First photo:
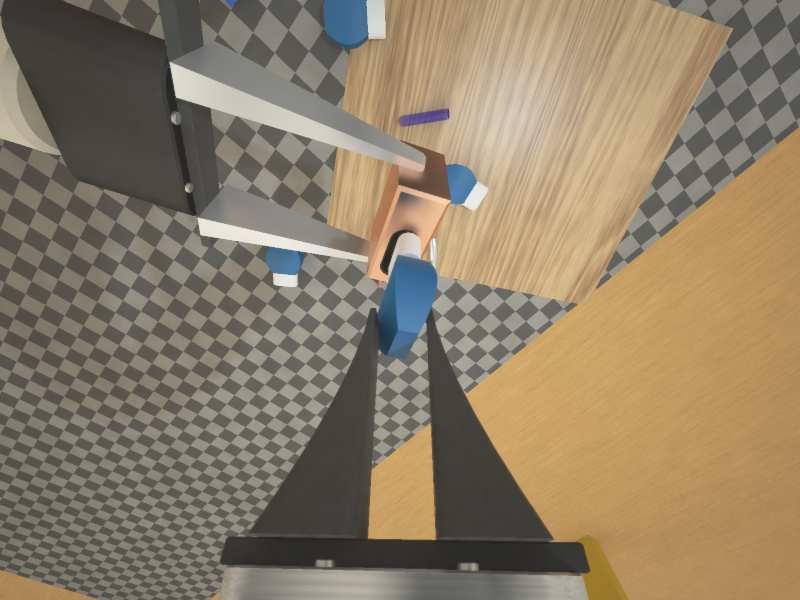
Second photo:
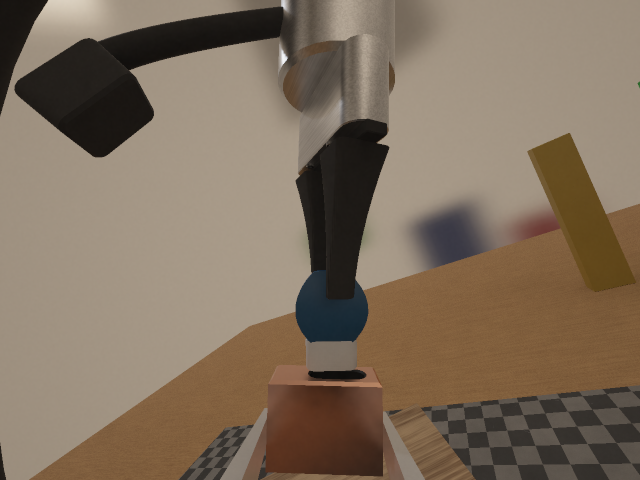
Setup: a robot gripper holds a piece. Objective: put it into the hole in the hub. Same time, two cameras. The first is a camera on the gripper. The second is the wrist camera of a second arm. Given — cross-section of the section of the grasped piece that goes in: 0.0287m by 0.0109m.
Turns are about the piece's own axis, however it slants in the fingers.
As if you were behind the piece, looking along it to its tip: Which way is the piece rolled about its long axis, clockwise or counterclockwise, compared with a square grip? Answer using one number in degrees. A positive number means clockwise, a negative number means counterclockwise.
+19
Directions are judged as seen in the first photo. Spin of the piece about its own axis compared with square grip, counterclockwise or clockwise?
clockwise
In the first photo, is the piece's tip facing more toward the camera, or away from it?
away
